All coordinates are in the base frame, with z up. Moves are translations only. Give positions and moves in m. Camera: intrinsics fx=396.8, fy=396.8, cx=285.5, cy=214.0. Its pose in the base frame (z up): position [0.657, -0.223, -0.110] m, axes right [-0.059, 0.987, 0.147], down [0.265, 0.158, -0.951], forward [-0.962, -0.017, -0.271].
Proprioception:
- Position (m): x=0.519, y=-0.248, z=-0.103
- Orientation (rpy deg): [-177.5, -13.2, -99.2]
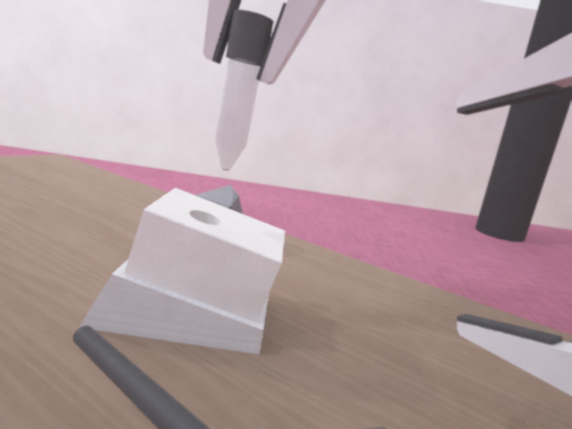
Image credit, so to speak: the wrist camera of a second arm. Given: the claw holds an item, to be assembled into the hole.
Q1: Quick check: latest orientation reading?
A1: [-177.5, -13.2, -99.2]
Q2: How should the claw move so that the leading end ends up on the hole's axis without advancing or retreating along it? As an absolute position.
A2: x=0.523, y=-0.248, z=-0.103
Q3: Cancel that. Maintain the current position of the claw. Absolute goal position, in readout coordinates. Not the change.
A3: x=0.519, y=-0.248, z=-0.103
